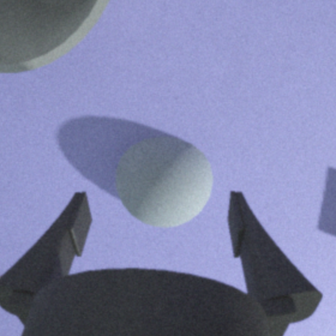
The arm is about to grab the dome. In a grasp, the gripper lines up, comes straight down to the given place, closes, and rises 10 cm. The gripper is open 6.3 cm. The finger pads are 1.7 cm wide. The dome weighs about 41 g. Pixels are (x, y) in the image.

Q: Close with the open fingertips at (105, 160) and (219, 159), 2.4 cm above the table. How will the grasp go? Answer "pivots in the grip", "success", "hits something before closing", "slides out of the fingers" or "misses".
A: misses
